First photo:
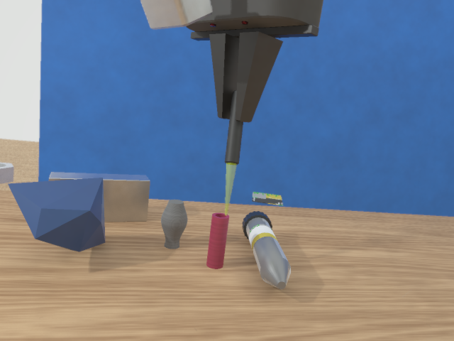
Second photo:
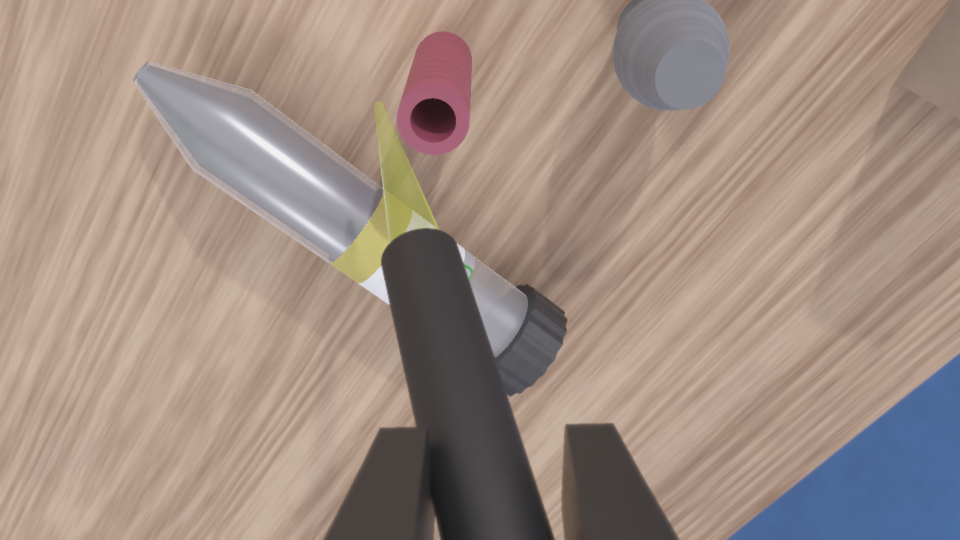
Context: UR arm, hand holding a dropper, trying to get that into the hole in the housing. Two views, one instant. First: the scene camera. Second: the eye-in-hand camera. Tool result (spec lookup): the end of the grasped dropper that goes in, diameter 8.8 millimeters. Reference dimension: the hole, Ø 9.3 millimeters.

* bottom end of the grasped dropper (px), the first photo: [225, 215]
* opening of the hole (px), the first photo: [220, 215]
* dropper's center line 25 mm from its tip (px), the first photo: [229, 185]
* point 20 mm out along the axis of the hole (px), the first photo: [223, 192]
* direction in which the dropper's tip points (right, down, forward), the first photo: [-0.11, 0.98, -0.15]
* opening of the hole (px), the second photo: [433, 120]
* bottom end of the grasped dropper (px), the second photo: [378, 105]
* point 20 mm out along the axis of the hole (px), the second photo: [426, 158]
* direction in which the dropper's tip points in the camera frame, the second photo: [-0.24, -0.69, 0.68]
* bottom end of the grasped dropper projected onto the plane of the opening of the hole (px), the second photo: [381, 98]
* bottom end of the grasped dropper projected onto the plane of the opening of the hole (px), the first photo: [225, 220]

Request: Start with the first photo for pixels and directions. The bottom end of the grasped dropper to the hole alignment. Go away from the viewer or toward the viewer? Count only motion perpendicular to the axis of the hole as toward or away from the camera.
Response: away

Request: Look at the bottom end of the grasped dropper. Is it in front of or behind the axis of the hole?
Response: in front

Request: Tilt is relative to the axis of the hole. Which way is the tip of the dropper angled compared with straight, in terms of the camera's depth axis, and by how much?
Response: Toward the camera, 20°

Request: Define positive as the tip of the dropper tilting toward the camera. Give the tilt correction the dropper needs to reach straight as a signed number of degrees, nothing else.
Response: -20

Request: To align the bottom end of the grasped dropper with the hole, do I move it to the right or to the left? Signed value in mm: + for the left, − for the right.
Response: 4.2

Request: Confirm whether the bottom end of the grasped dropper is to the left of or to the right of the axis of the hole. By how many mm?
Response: 4.2 mm right

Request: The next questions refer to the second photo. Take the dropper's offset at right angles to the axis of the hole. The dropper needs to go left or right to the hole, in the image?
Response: Right

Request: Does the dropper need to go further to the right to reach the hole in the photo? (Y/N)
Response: Y
